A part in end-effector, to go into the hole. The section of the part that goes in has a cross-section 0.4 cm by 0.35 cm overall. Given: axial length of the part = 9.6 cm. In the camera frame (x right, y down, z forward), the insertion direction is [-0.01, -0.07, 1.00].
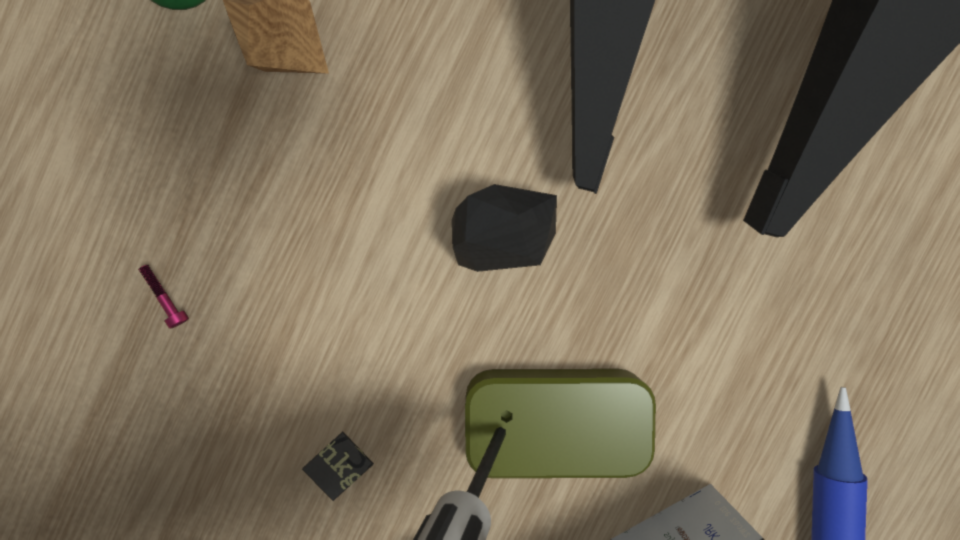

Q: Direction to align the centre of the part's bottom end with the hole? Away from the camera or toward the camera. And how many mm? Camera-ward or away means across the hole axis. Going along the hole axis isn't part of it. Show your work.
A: Leading end at x=501, y=431, hole at x=506, y=416
Gap along the axis ≈ 2.3 mm
Pushed straight in, it lands at x=500, y=429
Its miss has a component of 11.6 px away from the camera
Scale that way ≈ 2.73 px/mm
Offset = 11.6 / 2.73 = 4.2 mm
So: 4.2 mm toward

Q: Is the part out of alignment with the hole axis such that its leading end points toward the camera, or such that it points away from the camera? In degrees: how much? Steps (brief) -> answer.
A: Leading end at x=501, y=431
50 mm back along its center line: x=460, y=521
If it were straight, that would be at x=510, y=497
The difference has a component of 20.9 px away from the camera
At about 3.63 px/mm, that's 20.9 / 3.63 = 5.8 mm
Its tail end leans asin(5.8 / 50) = 7° that way, so its leading end points toward the camera
So: 7° toward

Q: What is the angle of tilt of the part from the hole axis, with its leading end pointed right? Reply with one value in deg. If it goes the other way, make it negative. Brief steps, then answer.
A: Leading end at x=501, y=431
50 mm back along its center line: x=460, y=521
If it were straight, that would be at x=510, y=497
The difference has a component of 53.6 px left
At about 3.75 px/mm, that's 53.6 / 3.75 = 14.3 mm
Its tail end leans asin(14.3 / 50) = 17° that way, so its leading end points right
So: 17

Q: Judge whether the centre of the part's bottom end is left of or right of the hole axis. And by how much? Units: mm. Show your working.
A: Leading end at x=501, y=431, hole at x=506, y=416
Gap along the axis ≈ 2.3 mm
Pushed straight in, it lands at x=500, y=429
Its miss has a component of 7.6 px left
Scale that way ≈ 2.79 px/mm
Offset = 7.6 / 2.79 = 2.7 mm
So: 2.7 mm left
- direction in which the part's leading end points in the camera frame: [0.26, -0.22, 0.94]
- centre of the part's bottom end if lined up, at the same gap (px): x=507, y=418
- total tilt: 18°
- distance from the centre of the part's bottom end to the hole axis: 5.1 mm
